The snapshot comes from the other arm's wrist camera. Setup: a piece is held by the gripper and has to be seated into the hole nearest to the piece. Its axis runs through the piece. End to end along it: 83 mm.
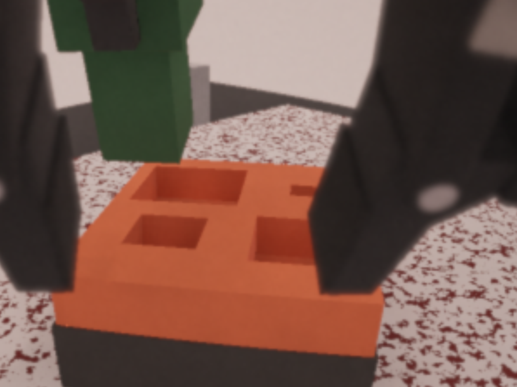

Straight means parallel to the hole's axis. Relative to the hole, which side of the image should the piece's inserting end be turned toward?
Left
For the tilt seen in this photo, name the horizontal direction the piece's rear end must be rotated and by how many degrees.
Right, 4°
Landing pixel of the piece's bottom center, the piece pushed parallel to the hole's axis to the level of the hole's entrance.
(153, 228)
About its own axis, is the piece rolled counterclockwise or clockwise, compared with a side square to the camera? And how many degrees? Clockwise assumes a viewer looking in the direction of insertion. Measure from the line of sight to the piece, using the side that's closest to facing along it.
clockwise, 18 degrees
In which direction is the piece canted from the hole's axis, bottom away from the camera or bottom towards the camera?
away
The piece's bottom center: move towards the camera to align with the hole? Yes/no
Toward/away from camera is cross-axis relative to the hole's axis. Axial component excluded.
yes
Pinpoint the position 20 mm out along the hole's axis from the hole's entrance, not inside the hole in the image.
(165, 192)
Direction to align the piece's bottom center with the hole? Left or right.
right
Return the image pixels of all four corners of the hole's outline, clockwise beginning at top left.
(141, 213), (208, 218), (195, 249), (120, 243)
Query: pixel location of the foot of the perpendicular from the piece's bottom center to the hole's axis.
(163, 141)
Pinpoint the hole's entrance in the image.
(166, 230)
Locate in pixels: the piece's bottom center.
(149, 140)
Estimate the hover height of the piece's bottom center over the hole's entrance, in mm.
45.4 mm
